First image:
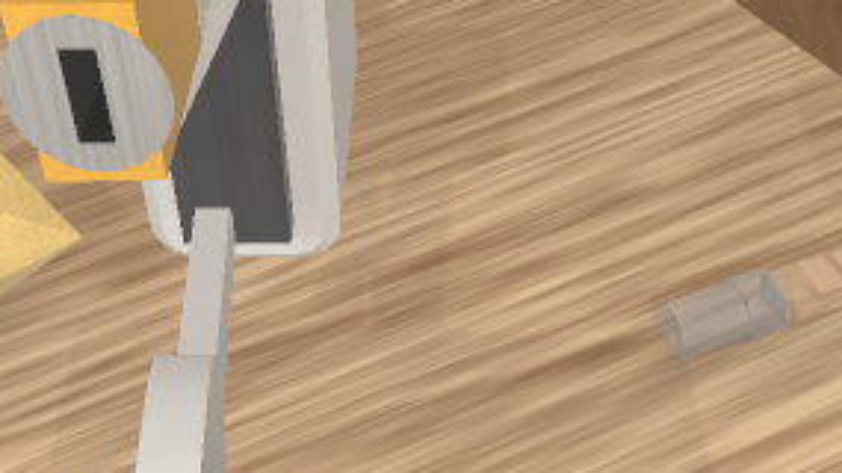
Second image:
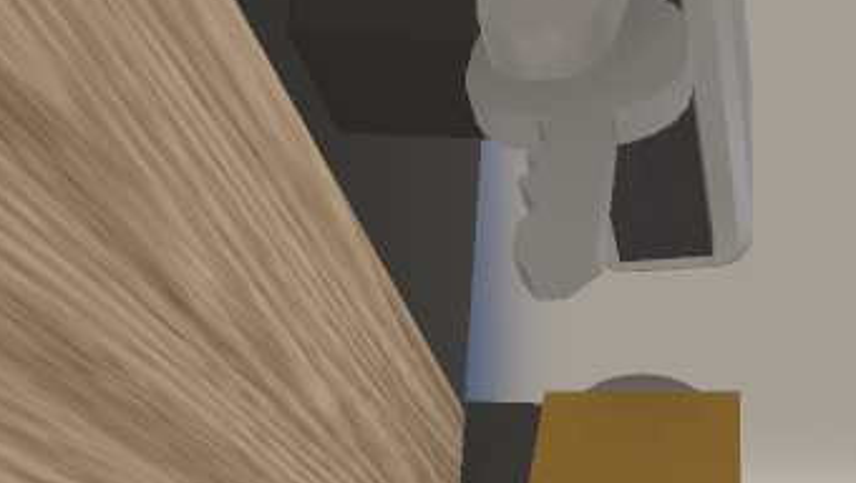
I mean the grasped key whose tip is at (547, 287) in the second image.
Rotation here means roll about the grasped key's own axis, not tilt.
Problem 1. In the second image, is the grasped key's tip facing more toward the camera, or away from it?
toward
